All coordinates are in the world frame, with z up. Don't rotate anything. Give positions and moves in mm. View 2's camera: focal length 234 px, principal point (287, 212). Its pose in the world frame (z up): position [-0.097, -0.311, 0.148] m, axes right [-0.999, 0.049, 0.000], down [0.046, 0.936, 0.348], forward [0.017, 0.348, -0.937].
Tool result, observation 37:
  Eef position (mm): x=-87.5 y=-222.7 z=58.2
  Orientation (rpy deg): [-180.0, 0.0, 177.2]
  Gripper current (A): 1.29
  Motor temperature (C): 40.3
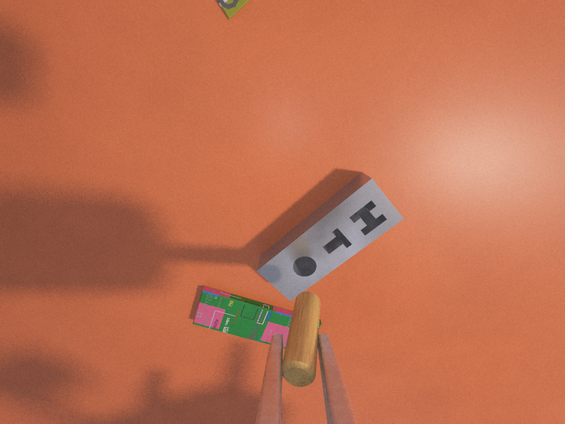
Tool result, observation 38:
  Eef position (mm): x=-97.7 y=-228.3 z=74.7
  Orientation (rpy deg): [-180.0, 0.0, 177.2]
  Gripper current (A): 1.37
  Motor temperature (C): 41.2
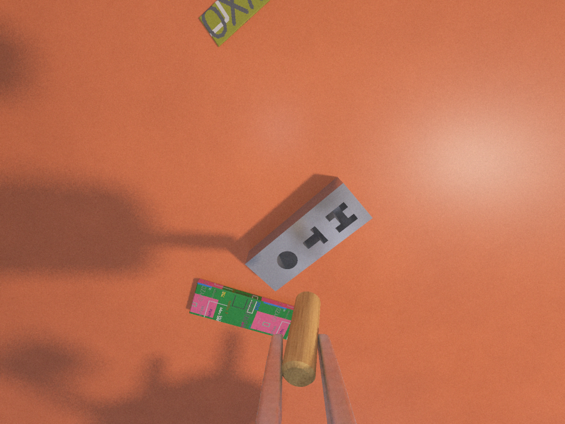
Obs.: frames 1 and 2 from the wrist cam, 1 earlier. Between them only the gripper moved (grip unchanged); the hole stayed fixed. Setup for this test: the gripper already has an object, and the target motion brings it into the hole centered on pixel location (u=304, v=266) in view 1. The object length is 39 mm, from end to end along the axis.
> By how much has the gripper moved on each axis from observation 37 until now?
x=-10.2 y=-5.6 z=16.5
